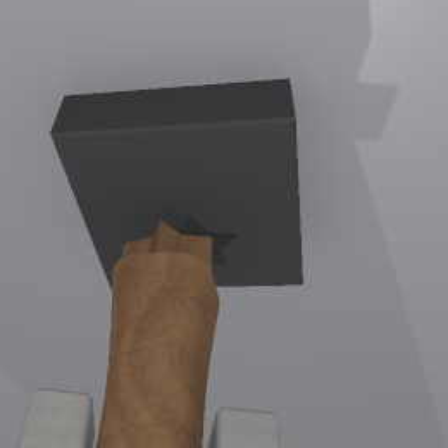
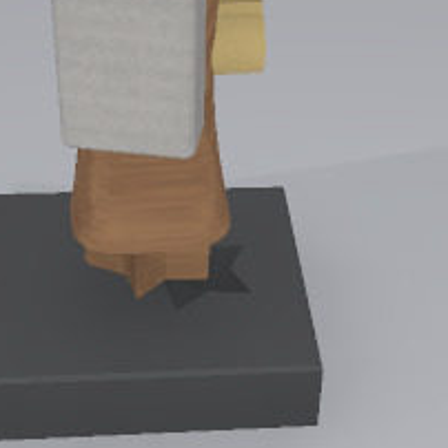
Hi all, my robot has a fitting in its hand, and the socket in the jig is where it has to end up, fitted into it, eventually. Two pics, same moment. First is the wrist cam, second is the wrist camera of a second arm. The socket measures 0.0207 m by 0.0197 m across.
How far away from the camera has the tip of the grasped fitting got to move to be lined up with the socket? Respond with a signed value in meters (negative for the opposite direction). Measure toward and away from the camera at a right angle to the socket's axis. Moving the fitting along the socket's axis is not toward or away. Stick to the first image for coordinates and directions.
0.0060
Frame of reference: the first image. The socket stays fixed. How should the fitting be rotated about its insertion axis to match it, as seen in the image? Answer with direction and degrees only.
clockwise 3 degrees
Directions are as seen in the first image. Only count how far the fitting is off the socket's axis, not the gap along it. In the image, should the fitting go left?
No
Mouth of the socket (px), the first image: (195, 245)
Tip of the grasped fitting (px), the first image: (171, 248)
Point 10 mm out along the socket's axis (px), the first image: (193, 285)
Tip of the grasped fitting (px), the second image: (151, 260)
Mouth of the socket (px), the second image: (193, 269)
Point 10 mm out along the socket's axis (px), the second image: (194, 220)
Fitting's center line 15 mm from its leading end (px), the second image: (149, 181)
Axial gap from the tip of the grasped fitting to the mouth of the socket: 0.0055 m
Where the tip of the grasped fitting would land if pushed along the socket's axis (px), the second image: (152, 287)
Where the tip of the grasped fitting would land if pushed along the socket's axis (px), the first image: (173, 226)
